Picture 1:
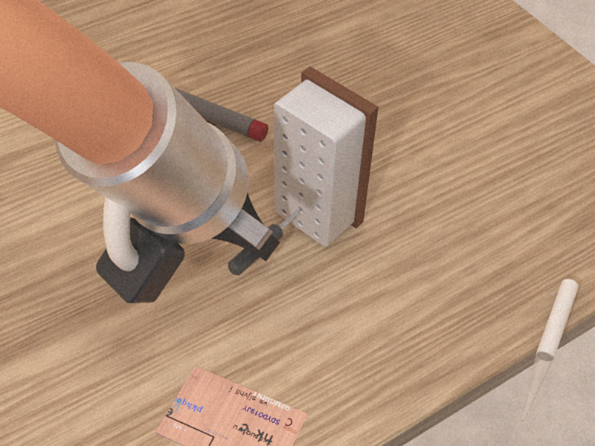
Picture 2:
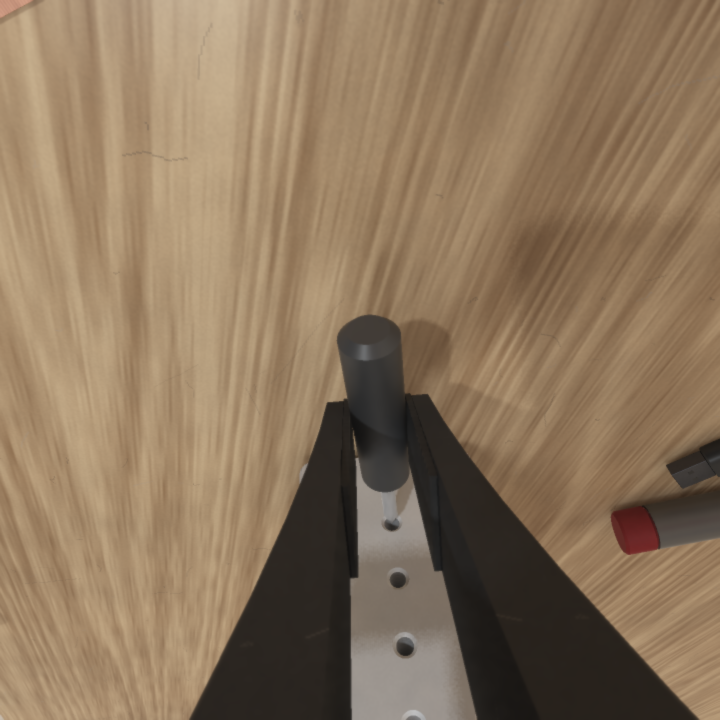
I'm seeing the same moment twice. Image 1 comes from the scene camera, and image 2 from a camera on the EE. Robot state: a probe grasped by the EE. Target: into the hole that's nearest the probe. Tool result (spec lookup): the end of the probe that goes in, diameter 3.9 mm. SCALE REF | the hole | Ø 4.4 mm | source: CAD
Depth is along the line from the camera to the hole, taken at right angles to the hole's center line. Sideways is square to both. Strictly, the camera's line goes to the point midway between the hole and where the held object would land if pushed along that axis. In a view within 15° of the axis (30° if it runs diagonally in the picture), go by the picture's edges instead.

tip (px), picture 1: (300, 209)
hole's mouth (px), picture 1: (300, 209)
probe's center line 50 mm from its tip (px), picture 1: (257, 248)
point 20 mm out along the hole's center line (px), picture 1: (283, 225)
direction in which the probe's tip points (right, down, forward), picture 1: [0.63, -0.56, 0.54]
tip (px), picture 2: (391, 522)
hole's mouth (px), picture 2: (391, 522)
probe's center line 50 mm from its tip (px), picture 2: (378, 417)
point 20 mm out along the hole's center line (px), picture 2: (389, 482)
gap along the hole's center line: 0.2 mm
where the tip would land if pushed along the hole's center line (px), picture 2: (391, 523)
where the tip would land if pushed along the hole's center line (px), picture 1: (300, 209)
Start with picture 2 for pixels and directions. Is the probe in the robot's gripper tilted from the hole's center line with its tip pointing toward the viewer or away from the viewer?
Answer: away
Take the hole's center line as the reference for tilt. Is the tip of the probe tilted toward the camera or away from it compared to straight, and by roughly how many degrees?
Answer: Away from the camera, 3°
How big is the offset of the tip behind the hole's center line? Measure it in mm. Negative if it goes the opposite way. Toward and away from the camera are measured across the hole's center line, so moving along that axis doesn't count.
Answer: -0.3
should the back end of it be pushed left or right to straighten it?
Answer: right
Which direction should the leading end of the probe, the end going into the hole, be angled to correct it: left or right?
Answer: left
